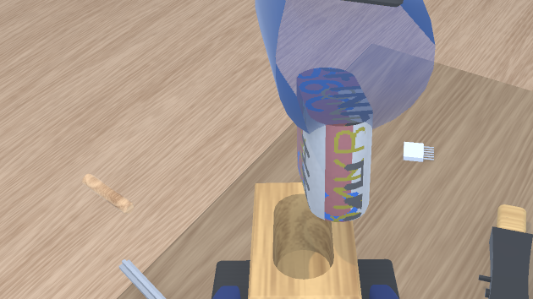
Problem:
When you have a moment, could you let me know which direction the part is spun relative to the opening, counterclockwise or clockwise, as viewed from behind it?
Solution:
Counterclockwise
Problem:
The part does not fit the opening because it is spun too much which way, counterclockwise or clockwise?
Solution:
counterclockwise
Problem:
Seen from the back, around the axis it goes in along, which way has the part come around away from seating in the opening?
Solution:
Counterclockwise
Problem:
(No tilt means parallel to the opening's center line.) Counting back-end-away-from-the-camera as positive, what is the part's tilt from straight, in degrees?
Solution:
5 degrees
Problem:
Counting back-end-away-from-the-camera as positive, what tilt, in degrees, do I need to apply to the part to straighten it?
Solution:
-5 degrees
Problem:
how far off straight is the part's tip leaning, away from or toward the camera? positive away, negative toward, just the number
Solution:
-5°
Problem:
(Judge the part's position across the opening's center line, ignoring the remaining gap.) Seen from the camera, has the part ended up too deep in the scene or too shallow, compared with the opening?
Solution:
Too deep
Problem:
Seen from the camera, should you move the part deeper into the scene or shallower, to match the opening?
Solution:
Shallower
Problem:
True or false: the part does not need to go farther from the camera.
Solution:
True
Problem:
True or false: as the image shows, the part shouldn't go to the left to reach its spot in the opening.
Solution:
False
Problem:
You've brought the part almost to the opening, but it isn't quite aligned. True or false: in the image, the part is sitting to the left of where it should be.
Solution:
False
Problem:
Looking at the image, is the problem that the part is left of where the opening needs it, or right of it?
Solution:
It's right of it.
